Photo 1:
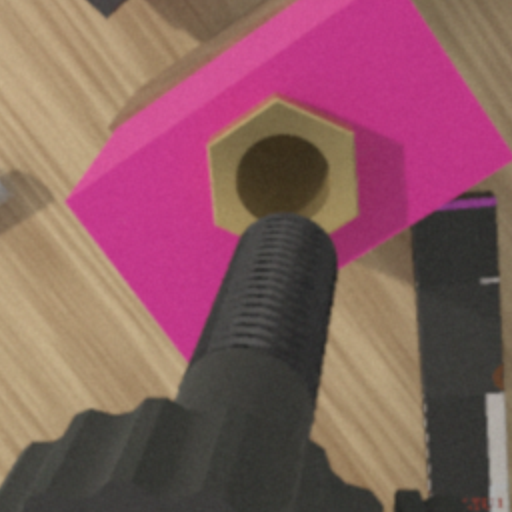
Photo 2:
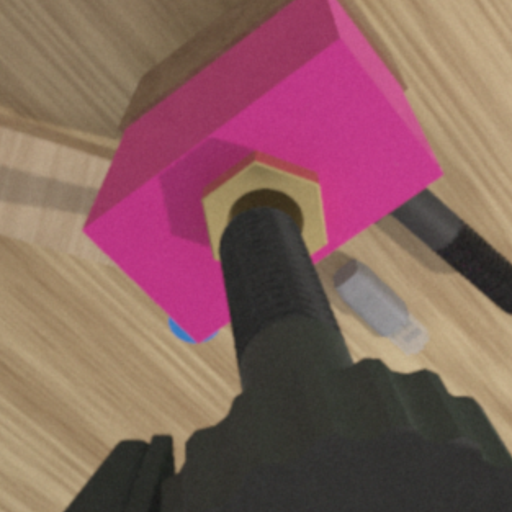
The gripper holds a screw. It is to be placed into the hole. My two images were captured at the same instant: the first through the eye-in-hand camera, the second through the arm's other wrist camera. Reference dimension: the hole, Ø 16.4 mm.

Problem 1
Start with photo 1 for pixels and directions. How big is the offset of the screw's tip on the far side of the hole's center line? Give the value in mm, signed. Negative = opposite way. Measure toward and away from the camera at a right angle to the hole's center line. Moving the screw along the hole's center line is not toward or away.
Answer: 6.5
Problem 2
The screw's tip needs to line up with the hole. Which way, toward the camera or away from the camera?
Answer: Toward
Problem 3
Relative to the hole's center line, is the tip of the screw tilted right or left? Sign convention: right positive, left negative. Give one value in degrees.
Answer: 7
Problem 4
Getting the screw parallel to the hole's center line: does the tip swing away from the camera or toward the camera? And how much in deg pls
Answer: Away, 4 degrees
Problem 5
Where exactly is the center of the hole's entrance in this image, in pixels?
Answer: (283, 180)
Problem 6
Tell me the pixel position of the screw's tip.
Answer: (287, 258)
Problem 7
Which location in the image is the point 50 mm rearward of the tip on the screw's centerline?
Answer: (233, 449)
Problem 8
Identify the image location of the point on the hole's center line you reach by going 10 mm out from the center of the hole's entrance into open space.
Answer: (283, 197)
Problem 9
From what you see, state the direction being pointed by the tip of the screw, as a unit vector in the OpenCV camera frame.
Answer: [0.21, -0.33, 0.92]
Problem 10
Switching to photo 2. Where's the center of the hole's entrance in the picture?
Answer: (265, 223)
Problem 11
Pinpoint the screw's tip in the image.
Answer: (260, 244)
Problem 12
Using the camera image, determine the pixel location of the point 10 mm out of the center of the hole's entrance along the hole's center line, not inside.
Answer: (265, 246)
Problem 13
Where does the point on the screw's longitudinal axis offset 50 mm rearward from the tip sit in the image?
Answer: (304, 401)
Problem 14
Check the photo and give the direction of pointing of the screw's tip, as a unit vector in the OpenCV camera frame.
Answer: [-0.21, -0.33, 0.92]
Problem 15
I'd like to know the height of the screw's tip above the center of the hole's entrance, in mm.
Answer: 21.1 mm
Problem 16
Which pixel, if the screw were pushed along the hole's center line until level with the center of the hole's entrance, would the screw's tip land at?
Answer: (261, 195)
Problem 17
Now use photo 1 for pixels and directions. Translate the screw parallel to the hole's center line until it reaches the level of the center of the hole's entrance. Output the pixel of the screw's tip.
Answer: (285, 217)
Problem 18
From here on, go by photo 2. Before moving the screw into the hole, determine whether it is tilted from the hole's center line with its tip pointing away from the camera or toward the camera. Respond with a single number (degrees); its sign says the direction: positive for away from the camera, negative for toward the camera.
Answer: 5
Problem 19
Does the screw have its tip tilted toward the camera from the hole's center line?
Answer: No
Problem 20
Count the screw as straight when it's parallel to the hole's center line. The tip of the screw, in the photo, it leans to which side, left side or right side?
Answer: left
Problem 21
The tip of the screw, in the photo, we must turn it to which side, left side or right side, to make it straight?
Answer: right
